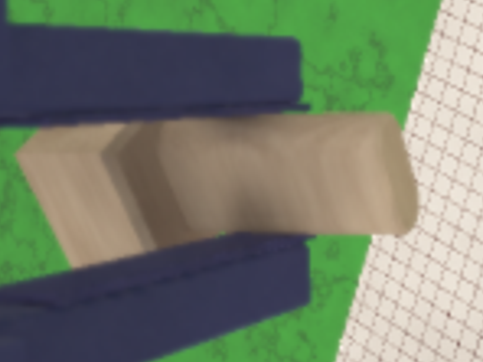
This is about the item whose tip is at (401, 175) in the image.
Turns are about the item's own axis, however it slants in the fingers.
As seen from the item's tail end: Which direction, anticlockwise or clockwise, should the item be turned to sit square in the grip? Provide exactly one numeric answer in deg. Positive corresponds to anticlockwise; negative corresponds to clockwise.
32
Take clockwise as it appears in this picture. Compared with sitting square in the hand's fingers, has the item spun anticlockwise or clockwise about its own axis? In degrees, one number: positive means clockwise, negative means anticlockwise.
-32
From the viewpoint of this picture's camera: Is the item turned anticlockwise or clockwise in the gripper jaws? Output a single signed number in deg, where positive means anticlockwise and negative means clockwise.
32
